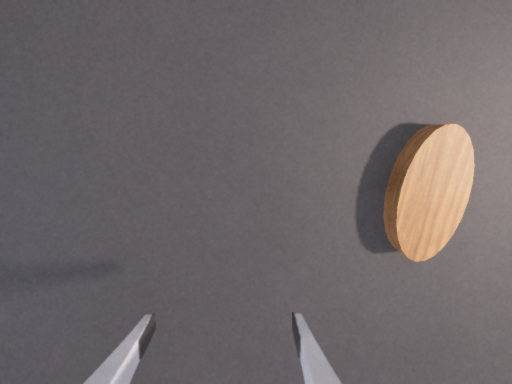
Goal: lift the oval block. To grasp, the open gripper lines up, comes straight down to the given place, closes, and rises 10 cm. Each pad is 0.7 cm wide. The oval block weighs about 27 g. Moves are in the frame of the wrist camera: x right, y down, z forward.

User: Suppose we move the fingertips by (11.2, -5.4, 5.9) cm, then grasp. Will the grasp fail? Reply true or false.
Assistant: false
